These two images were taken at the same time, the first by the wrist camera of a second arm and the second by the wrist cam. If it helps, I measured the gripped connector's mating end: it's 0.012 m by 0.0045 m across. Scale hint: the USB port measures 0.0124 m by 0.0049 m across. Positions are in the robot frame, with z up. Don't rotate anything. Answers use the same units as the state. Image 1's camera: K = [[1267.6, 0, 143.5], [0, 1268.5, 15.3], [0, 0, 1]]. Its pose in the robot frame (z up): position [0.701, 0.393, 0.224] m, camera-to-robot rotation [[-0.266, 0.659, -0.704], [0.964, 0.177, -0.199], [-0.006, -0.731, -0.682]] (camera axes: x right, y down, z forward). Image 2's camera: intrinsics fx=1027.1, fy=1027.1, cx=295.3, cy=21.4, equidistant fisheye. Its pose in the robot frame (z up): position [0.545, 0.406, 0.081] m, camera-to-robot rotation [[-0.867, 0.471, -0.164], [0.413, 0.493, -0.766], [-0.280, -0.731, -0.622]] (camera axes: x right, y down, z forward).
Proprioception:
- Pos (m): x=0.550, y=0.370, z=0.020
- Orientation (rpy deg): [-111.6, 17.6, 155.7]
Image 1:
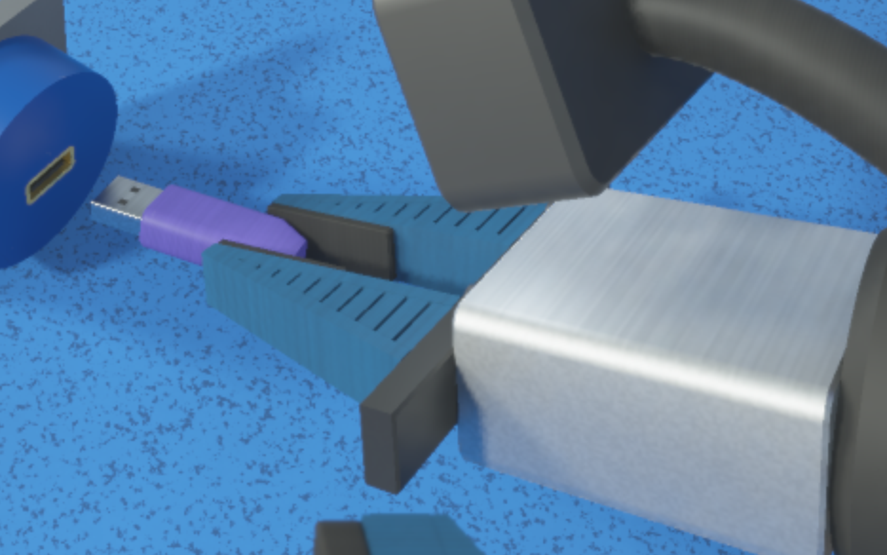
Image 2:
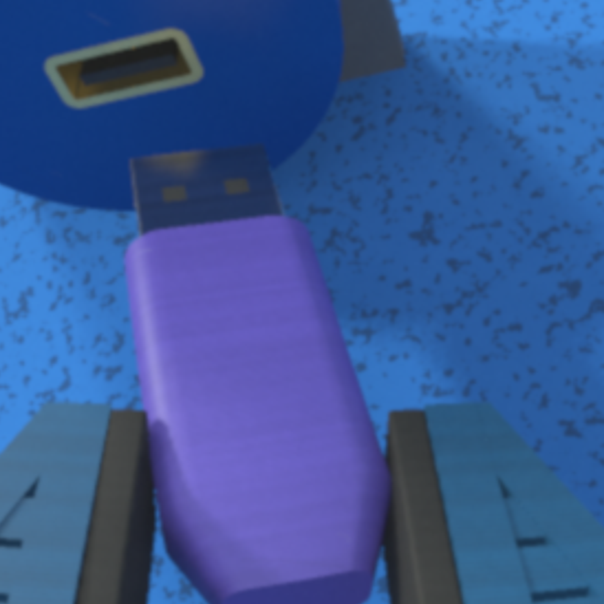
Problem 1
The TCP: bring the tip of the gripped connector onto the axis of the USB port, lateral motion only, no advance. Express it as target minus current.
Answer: x=0.005, y=-0.002, z=0.006
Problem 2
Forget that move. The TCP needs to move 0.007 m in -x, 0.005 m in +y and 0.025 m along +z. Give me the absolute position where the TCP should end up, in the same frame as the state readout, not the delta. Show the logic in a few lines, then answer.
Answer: Now at x=0.550, y=0.370, z=0.020
Move by x=-0.007, y=0.005, z=0.025
x: 0.550 - 0.007 = 0.543
y: 0.370 + 0.005 = 0.375
z: 0.020 + 0.025 = 0.045
=> x=0.543, y=0.375, z=0.045
